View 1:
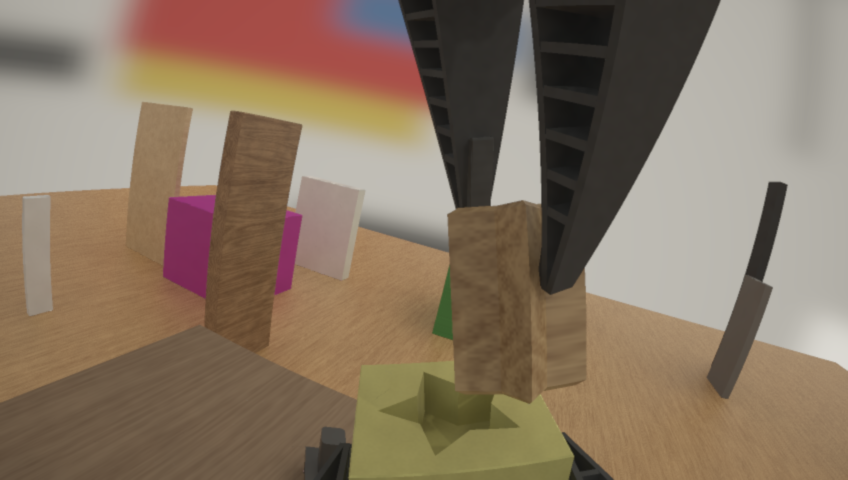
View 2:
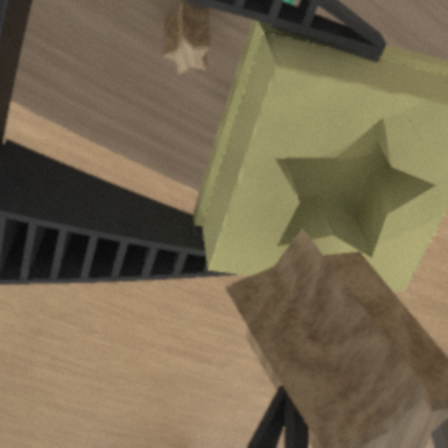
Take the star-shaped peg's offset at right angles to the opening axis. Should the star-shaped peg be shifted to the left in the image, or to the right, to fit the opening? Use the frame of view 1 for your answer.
It should be shifted to the left.

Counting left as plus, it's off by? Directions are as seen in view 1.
-16 mm

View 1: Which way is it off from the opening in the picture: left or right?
Right

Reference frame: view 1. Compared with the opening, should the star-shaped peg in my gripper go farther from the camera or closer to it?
It should go farther from the camera.

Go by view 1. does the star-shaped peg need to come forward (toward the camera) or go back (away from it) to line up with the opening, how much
back, 8 mm

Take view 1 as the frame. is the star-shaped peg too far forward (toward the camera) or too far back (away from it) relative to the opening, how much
too far forward, 8 mm

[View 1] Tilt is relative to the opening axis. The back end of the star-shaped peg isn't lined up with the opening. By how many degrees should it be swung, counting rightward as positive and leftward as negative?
+4°

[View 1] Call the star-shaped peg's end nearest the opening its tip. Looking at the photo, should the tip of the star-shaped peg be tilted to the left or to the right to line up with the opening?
To the left.

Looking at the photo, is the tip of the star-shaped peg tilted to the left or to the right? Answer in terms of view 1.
To the right.

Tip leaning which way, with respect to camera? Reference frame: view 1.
Toward the camera.
